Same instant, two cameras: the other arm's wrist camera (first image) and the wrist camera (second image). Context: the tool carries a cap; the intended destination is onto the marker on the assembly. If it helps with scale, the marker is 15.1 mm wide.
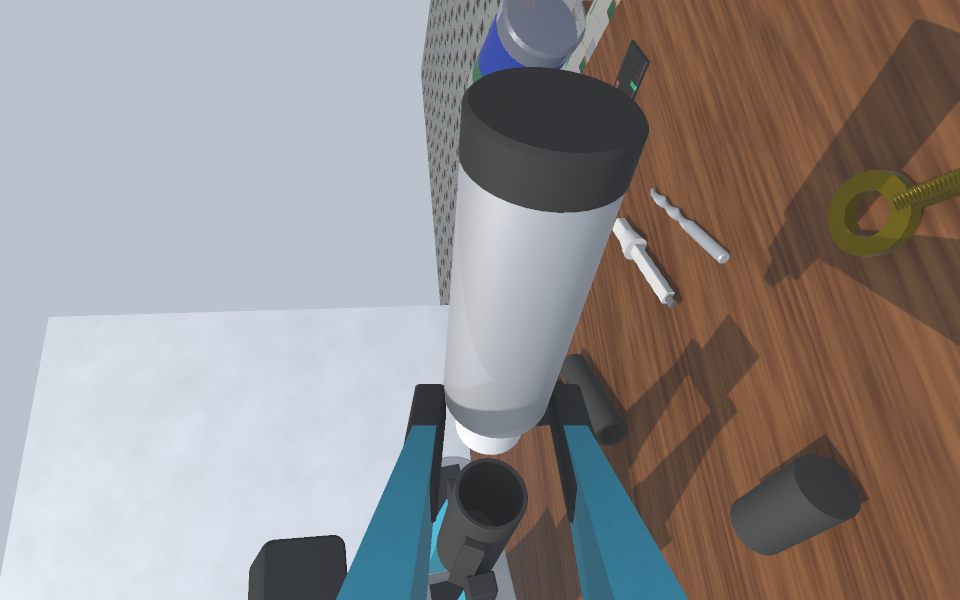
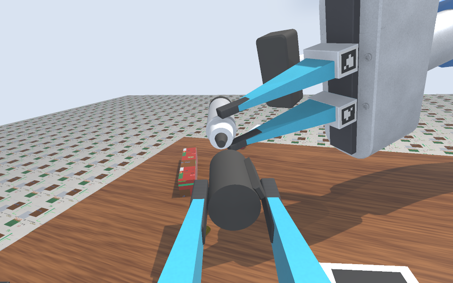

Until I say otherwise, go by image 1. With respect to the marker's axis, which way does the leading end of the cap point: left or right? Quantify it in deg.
4° right

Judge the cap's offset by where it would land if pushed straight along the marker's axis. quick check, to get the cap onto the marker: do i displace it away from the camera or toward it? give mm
away from the camera, 1.7 mm

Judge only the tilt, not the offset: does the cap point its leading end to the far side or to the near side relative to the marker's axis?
Far side

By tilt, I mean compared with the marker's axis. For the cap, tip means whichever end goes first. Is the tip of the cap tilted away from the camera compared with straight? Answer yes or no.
yes
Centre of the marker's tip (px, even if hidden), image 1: (485, 441)
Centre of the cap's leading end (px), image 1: (491, 492)
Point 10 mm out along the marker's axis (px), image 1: (480, 461)
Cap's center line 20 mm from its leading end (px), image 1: (476, 525)
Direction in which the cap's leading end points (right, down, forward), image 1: [0.18, -0.70, -0.69]
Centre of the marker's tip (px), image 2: (221, 144)
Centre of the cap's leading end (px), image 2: (228, 167)
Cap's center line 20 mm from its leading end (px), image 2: (231, 187)
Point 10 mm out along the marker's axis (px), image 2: (221, 152)
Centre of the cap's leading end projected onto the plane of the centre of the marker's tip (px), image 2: (227, 148)
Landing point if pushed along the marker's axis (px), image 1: (502, 453)

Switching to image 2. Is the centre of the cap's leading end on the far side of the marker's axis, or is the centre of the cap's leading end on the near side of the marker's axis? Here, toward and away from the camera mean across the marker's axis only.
Far side

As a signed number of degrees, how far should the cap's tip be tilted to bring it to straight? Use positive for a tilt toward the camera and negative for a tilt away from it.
+6°

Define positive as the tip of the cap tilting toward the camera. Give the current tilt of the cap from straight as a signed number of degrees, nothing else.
-6

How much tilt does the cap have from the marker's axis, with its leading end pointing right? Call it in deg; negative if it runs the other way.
-2

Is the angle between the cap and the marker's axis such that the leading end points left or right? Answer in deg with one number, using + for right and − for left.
-2
